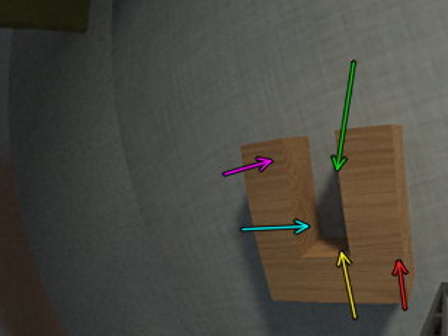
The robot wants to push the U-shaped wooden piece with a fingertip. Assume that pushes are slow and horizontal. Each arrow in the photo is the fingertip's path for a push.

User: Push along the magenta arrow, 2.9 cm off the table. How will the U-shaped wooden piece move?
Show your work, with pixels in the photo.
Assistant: The push goes from (224, 174) to (270, 161).
In the photo, it goes mostly right.
The center of mass is at (331, 223). Projected to the push's height, it's at (324, 229).
The push's line passes above the center of mass.
Pushing right, above the center of mass, turns it clockwise.
Answer: It slides, and turns clockwise by about 10° (seen from above).
